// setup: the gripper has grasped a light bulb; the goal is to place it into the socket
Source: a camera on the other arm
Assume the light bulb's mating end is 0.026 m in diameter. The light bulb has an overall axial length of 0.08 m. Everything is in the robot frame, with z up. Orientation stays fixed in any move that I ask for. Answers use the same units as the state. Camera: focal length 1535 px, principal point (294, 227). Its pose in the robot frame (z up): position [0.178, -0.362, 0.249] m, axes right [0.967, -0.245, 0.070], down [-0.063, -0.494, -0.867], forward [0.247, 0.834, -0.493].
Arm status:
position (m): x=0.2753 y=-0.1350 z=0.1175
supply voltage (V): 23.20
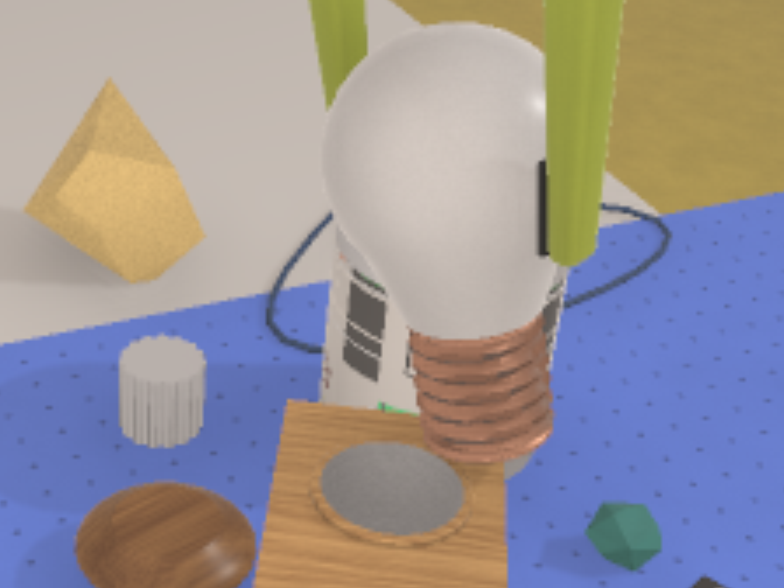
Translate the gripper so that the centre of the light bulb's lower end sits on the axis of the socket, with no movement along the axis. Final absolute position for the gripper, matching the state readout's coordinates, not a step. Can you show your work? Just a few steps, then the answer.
Now at x=0.2753 y=-0.1350 z=0.1175
Move by x=-0.0214 y=-0.0080 z=0.0000
x: 0.2753 - 0.0214 = 0.2539
y: -0.1350 - 0.0080 = -0.1430
z: 0.1175 + 0.0000 = 0.1175
=> x=0.2539 y=-0.1430 z=0.1175

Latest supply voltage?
23.20 V
